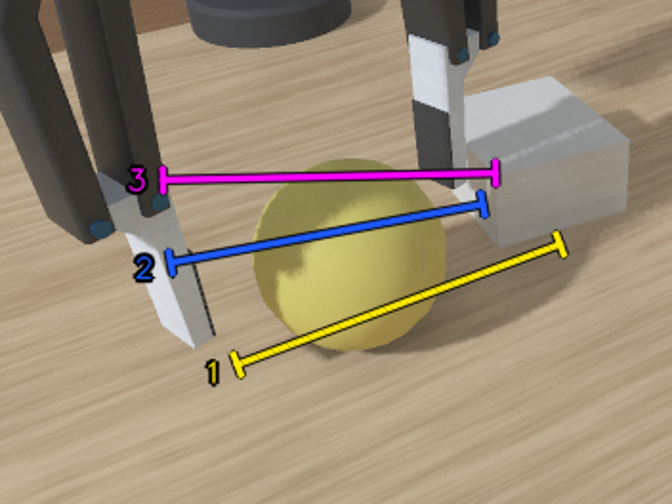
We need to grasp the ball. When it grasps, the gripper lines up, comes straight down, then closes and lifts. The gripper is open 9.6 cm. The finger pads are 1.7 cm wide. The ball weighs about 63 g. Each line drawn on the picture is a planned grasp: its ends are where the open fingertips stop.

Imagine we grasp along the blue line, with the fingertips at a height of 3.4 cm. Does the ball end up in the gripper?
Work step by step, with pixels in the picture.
Open fingertips: [170, 262] and [482, 204]
Way in: clear.
The fingers overlap it by 2.4 cm from their tips.
Width at the pads: 5.6 cm
Once gripped, the pads press on it about 10° from head-on.
Weight: about 63 g
Center of mass: [351, 254], 0.6 cm horizontally from the middle of where it's gripped
The pads can hold that.
Answer: Yes.
